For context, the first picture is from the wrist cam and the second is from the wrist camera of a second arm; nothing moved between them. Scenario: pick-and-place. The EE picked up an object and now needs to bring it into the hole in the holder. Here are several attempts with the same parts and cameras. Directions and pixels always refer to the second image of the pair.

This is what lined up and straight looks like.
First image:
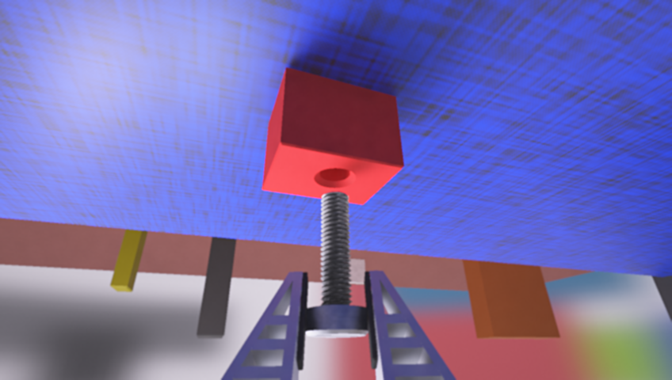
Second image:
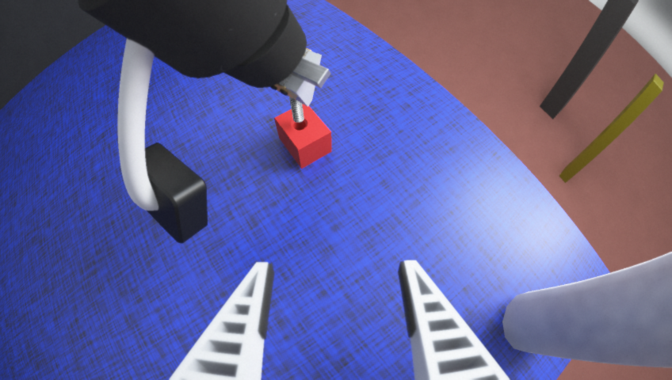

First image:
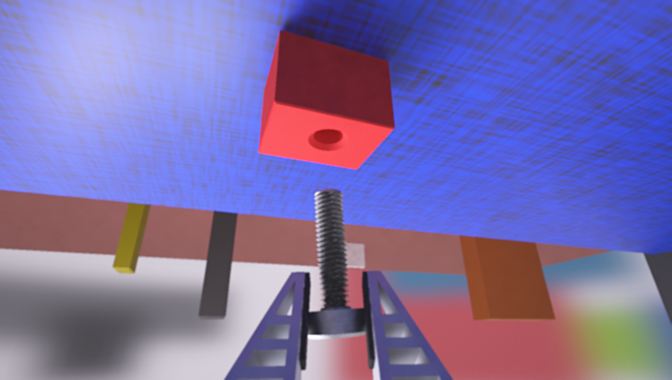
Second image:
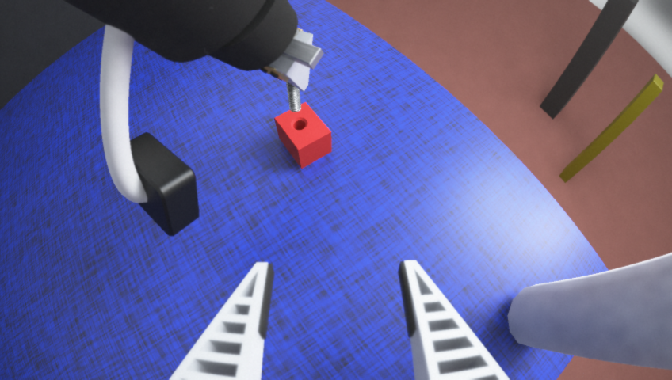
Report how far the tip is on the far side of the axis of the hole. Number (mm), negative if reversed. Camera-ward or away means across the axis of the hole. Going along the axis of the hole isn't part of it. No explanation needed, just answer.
-1
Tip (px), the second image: (295,108)
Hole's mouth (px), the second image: (299,123)
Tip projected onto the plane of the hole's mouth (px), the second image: (298,125)
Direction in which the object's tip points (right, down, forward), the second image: [-0.01, 0.53, 0.85]

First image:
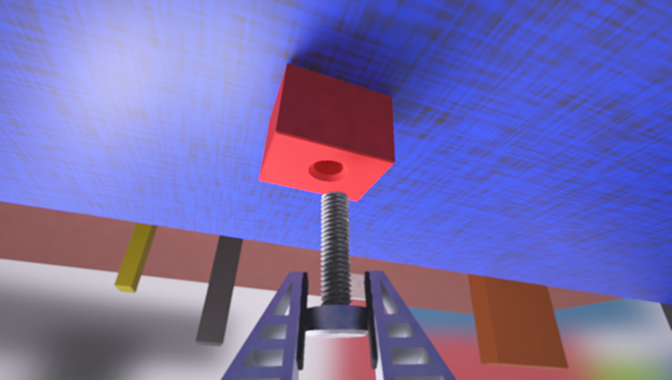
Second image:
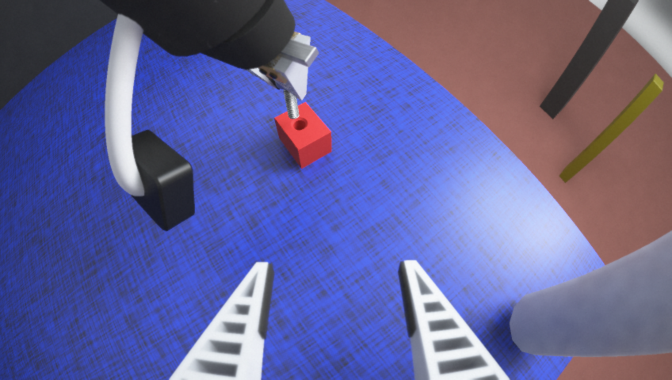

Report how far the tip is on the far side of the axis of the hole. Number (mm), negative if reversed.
+1
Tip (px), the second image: (293,115)
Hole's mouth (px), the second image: (299,123)
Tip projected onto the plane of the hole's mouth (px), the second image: (295,123)
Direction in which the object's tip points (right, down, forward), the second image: [0.02, 0.50, 0.87]

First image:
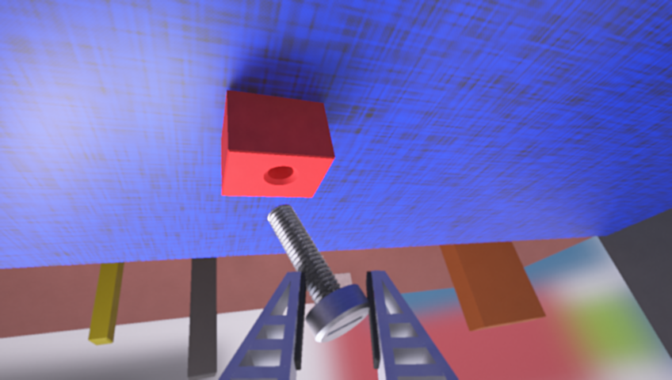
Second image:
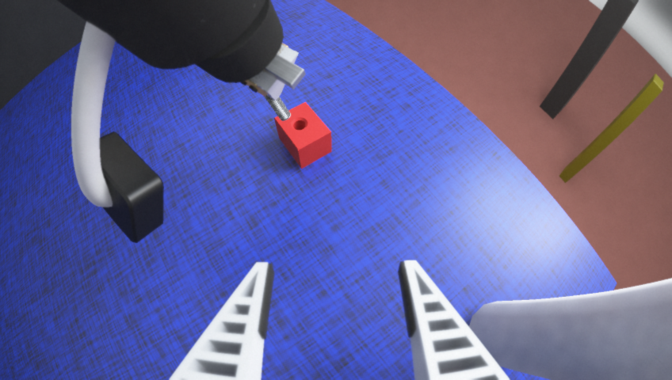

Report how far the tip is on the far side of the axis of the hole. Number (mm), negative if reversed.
-11
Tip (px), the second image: (285,116)
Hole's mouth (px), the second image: (299,123)
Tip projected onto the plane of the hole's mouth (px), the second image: (289,135)
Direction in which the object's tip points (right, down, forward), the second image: [0.35, 0.51, 0.79]

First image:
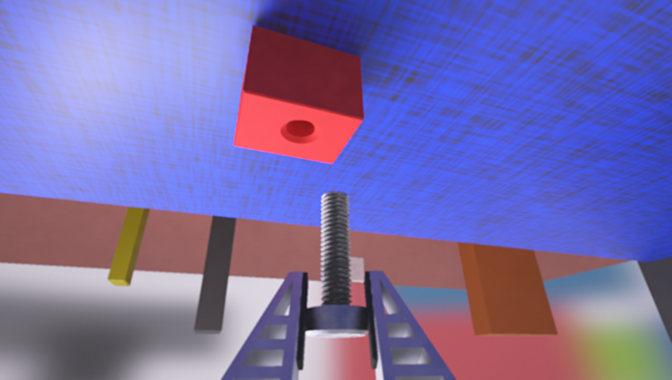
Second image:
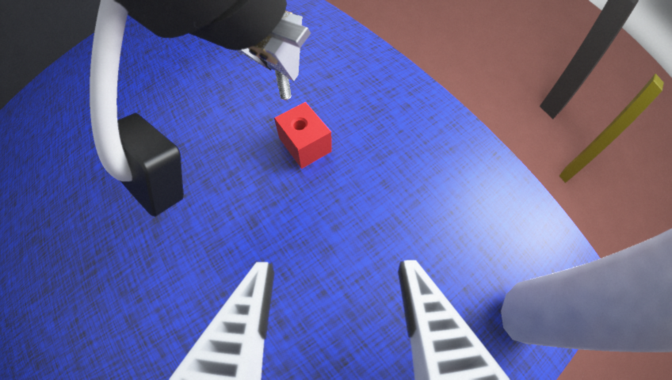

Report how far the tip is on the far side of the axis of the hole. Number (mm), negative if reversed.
+11
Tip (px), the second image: (285,96)
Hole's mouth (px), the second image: (299,123)
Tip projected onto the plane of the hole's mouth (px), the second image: (289,116)
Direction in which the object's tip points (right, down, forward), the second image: [0.00, 0.44, 0.90]

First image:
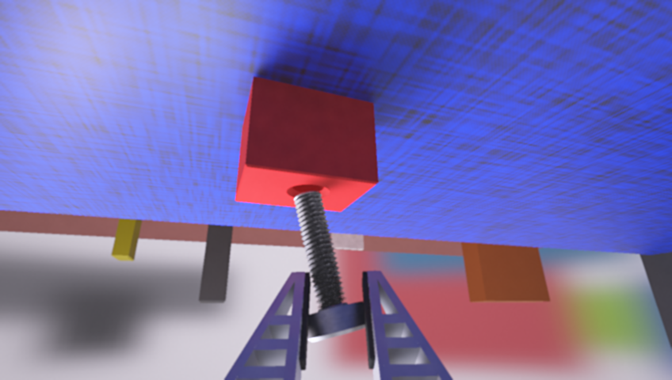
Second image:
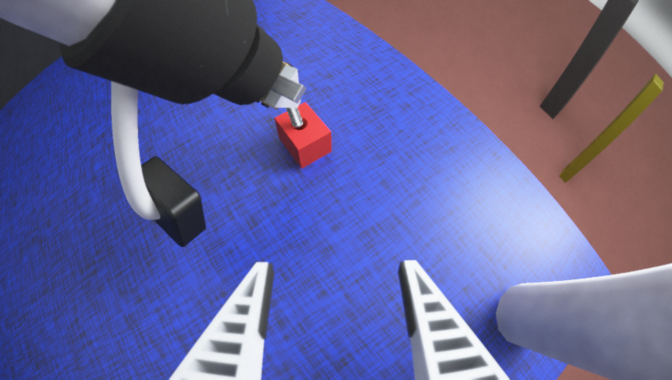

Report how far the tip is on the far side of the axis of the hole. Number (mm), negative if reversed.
-1
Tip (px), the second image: (297,123)
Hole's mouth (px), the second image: (299,123)
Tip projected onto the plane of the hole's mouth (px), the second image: (298,125)
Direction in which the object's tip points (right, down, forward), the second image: [0.18, 0.54, 0.82]
